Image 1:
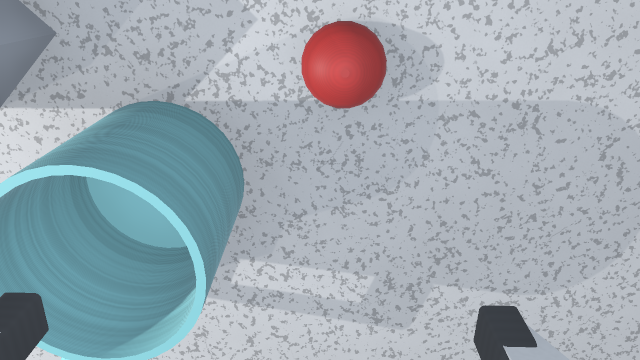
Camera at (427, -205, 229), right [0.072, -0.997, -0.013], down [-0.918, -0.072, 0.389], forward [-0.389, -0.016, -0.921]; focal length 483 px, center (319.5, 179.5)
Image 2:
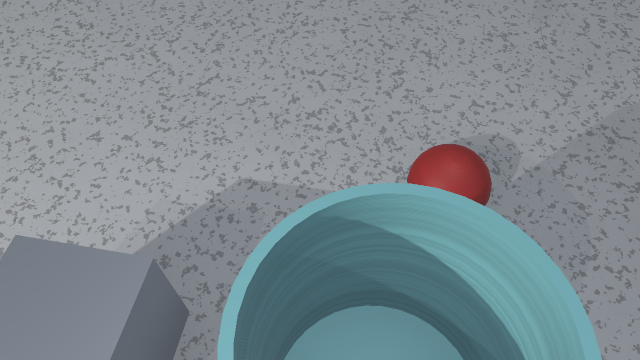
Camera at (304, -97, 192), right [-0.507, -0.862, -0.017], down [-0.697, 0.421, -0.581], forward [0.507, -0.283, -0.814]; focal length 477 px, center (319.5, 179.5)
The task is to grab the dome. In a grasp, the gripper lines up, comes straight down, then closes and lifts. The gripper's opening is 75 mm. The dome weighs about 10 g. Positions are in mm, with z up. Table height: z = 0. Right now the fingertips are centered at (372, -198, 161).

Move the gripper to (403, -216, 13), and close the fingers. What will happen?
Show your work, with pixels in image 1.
Open fingertips: (259, 37) and (432, 41)
Their height above the table: 13 mm
Way in: clear.
The fingers overlap it by 4 mm from their tips.
They meet a corner or a slope.
That's too steep for friction to hold.
Answer: It slips out as the fingers close.
